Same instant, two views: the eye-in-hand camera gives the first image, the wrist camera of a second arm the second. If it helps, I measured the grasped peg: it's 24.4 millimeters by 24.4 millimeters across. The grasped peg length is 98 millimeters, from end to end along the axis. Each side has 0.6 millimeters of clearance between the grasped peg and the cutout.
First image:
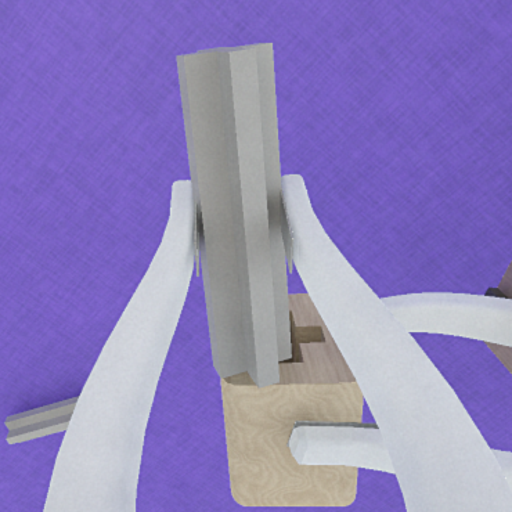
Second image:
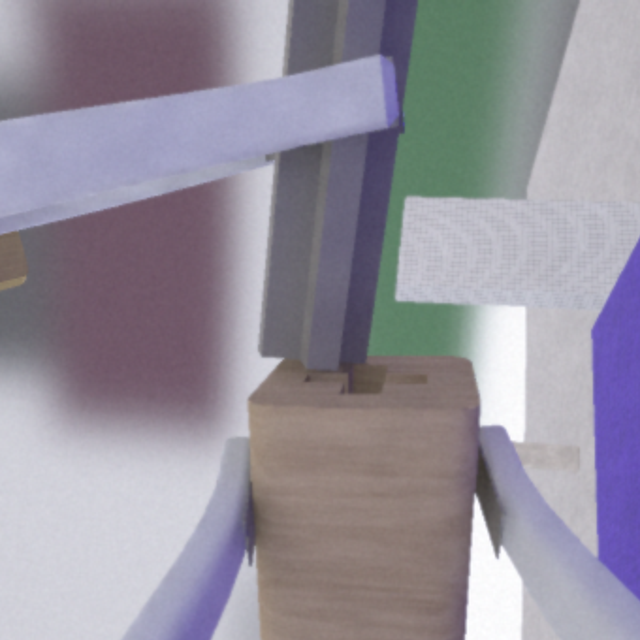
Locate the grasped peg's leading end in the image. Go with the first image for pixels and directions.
(252, 361)
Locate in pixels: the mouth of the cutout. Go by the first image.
(285, 335)
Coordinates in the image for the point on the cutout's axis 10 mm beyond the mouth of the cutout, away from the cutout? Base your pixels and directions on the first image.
(285, 312)
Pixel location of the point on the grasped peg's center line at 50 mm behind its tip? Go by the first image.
(239, 218)
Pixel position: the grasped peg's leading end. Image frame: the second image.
(311, 357)
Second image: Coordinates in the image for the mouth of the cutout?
(365, 378)
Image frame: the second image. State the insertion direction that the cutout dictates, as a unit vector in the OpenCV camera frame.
[0.04, 0.94, 0.34]
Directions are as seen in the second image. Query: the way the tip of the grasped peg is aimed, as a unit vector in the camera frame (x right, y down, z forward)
[-0.09, 0.93, 0.34]
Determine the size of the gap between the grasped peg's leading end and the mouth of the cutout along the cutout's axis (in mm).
1.8 mm
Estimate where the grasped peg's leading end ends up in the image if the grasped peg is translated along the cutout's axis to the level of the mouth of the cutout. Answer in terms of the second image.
(311, 364)
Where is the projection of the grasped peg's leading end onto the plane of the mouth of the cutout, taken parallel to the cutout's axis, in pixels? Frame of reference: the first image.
(252, 365)
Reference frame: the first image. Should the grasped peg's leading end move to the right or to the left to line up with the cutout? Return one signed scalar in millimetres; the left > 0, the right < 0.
-11.1
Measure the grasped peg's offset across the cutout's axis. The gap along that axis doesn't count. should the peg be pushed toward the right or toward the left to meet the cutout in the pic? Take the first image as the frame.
toward the right
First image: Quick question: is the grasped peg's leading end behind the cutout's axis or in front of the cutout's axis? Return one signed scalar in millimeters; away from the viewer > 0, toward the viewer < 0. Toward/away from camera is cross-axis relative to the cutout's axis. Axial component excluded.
-14.6
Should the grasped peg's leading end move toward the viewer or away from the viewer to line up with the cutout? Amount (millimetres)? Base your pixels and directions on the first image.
Away, 14.6 mm
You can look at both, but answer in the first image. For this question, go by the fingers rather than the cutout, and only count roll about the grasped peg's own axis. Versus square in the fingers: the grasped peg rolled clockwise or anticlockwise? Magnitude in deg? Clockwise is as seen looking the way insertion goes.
Anticlockwise, 20 deg
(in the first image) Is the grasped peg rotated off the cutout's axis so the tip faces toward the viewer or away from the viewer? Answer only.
Toward
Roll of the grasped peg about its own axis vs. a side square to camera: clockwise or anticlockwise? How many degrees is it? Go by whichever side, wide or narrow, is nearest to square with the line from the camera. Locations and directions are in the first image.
Anticlockwise, 21 deg
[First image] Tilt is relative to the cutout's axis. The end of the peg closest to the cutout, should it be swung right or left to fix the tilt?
It should be swung left.
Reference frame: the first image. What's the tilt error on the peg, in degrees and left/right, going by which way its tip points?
2° right
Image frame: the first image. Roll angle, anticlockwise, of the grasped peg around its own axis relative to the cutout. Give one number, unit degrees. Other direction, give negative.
20
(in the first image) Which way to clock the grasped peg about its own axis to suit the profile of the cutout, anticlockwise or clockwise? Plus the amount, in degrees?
Clockwise, 20 deg
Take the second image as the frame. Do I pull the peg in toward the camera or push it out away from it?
Pull it in toward the camera, 13.9 mm.
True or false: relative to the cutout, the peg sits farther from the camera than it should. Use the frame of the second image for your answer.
True
